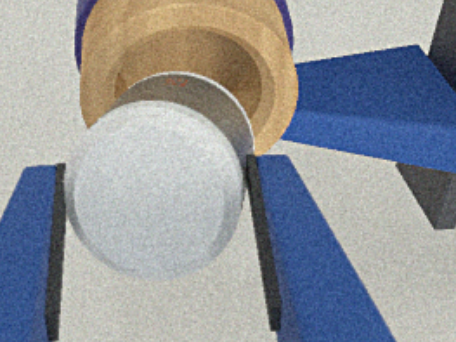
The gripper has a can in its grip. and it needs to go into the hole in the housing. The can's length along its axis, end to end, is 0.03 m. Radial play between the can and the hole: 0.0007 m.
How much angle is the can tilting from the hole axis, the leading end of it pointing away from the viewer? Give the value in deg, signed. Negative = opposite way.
24.9
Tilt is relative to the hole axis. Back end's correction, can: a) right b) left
a
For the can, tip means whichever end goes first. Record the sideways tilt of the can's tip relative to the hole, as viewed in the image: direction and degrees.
Right, 8.9°
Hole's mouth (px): (188, 98)
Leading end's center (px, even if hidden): (180, 142)
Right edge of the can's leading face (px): (242, 139)
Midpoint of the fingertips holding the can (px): (156, 170)
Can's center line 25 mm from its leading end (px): (154, 188)
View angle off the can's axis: 16.7°
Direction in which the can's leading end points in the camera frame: [0.17, -0.17, 0.97]
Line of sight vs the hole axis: 36.3°
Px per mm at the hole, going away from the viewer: 4.7
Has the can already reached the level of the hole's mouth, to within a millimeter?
No
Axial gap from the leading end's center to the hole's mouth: 12.0 mm
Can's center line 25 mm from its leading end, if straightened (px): (188, 254)
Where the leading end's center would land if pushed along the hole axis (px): (176, 99)
